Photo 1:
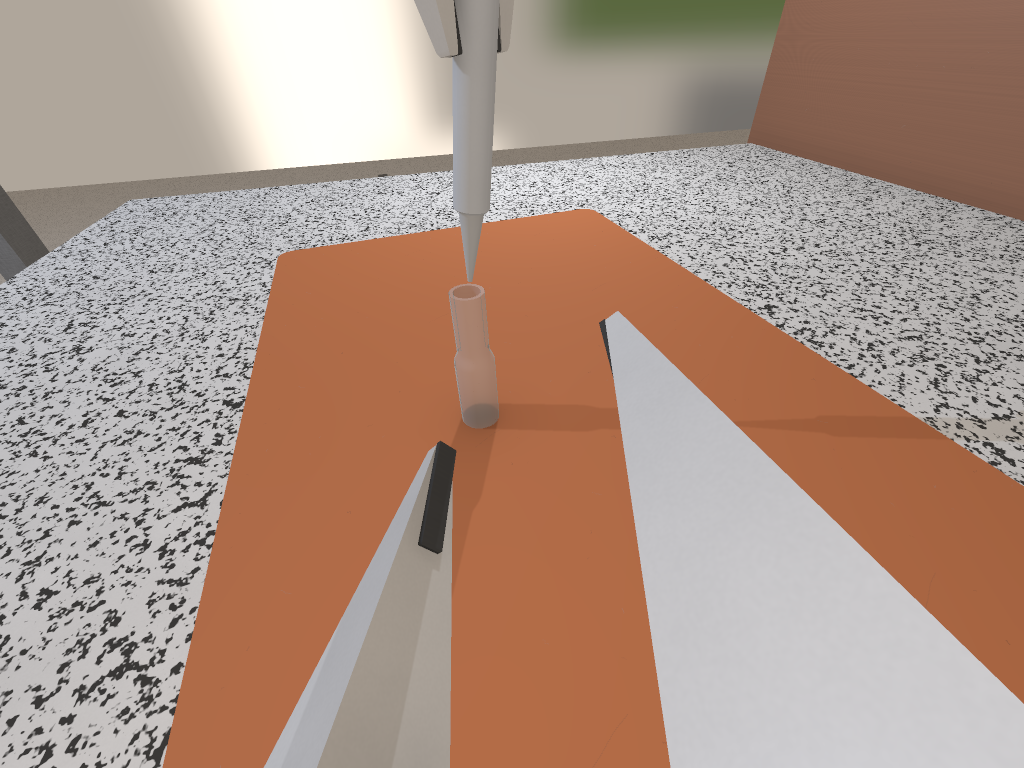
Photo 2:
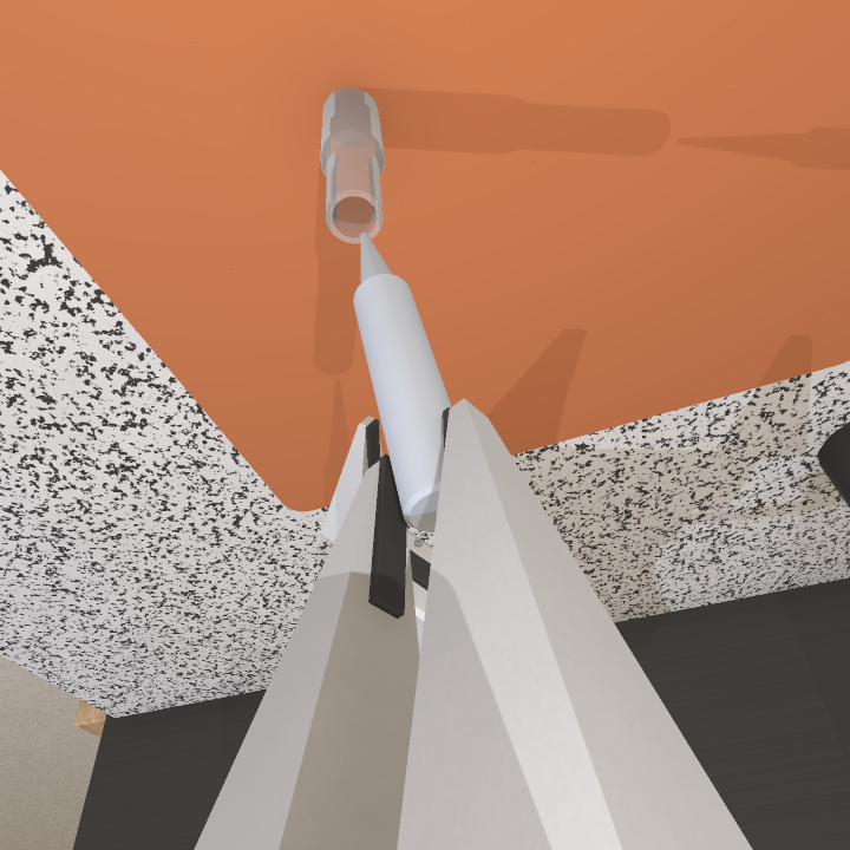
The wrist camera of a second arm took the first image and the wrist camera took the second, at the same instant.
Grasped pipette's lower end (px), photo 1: [470, 281]
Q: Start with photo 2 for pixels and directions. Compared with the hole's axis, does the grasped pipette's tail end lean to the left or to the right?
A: Right
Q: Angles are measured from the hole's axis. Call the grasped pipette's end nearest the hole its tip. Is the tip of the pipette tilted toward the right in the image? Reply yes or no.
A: no
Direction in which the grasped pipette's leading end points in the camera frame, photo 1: [-0.09, 0.77, 0.63]
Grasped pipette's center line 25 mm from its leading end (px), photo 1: [471, 232]
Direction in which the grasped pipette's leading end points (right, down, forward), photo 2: [-0.21, -0.71, 0.67]
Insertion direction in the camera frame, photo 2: [-0.10, -0.72, 0.69]
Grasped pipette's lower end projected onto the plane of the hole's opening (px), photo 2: [363, 224]
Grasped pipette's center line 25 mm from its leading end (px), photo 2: [376, 277]
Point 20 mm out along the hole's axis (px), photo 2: [355, 249]
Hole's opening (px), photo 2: [354, 217]
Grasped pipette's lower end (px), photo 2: [363, 235]
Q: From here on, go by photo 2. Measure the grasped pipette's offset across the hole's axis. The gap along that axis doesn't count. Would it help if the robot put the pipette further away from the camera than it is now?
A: No
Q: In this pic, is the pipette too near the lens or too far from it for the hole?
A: Too far
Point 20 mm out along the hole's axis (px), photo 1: [462, 254]
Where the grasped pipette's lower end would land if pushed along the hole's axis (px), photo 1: [471, 293]
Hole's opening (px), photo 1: [466, 291]
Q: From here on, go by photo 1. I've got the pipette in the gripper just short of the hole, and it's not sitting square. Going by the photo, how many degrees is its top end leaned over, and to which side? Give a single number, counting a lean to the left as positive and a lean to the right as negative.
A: -7°
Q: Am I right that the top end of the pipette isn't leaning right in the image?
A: No
